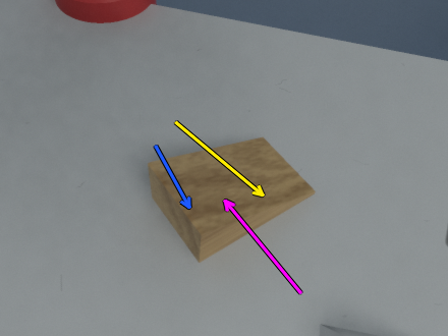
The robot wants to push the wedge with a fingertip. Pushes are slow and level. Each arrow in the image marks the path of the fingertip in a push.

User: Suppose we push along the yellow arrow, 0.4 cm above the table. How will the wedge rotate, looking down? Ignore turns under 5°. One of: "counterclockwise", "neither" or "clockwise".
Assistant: clockwise
